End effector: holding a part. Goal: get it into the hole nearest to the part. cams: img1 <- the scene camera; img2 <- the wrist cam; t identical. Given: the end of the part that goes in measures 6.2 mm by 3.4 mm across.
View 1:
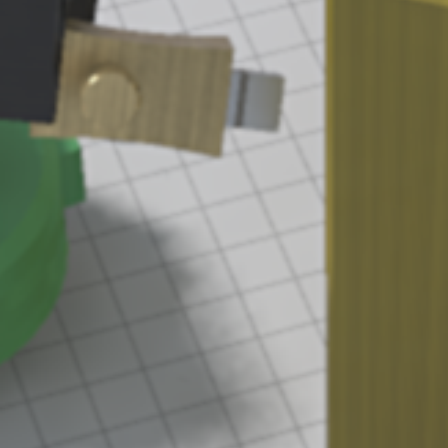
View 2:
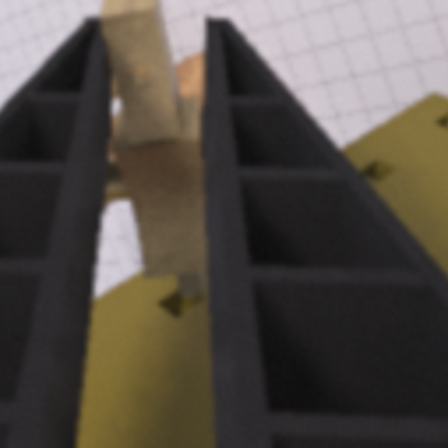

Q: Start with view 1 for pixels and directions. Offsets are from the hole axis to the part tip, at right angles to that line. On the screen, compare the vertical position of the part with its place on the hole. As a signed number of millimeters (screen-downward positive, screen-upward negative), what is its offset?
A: -6 mm

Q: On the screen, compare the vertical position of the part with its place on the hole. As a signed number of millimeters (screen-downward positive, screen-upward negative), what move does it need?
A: +6 mm

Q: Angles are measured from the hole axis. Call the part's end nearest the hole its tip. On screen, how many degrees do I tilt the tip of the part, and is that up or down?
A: 6°, down

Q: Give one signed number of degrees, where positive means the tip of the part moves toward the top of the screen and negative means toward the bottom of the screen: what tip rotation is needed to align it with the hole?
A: -6

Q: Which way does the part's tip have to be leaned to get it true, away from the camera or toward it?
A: Toward

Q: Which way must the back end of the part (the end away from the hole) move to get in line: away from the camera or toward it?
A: Away from the camera
